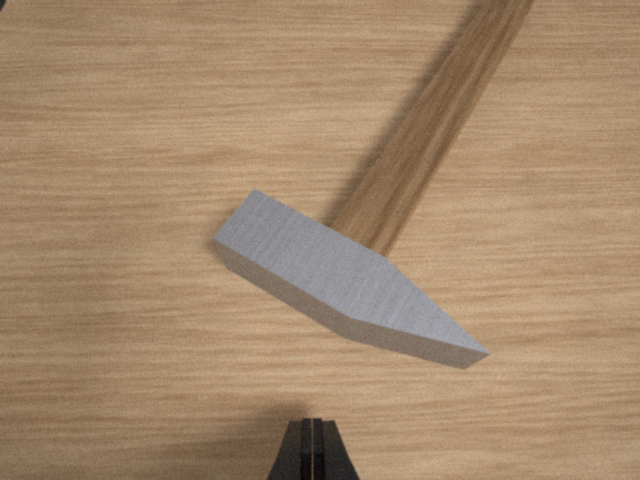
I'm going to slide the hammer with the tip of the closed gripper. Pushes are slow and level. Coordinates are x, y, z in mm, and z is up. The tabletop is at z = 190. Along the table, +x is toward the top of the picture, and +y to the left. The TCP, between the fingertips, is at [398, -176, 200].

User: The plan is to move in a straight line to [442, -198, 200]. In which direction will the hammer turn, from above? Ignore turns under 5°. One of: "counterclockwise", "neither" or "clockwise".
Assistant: counterclockwise

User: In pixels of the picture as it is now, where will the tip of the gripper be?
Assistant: [384, 281]
